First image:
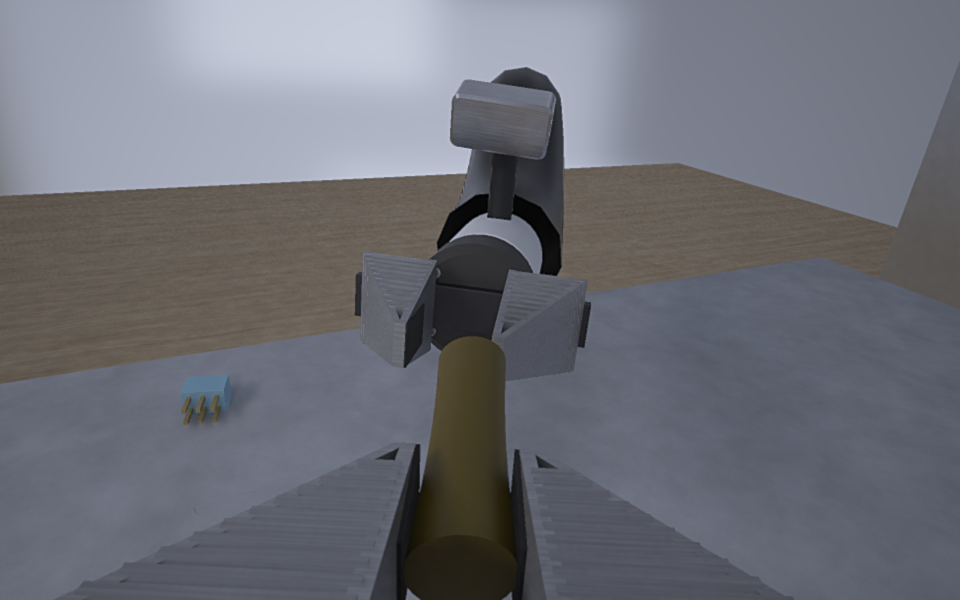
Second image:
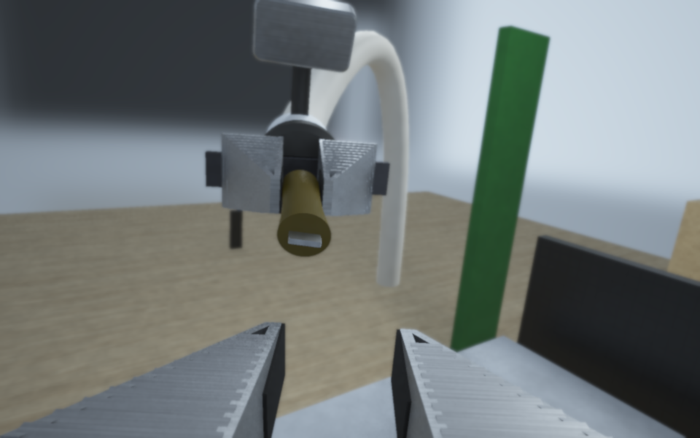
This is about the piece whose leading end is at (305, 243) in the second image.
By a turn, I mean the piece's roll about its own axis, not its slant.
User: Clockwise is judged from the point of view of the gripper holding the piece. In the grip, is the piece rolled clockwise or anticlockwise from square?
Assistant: anticlockwise
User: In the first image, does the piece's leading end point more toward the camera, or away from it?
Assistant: away
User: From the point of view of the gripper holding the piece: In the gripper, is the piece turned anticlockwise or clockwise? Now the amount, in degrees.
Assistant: anticlockwise, 6°
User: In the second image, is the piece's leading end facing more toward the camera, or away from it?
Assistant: toward
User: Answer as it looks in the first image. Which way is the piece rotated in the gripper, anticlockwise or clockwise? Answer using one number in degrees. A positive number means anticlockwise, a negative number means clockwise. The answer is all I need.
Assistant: 6
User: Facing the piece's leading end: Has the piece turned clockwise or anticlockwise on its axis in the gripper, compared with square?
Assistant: clockwise
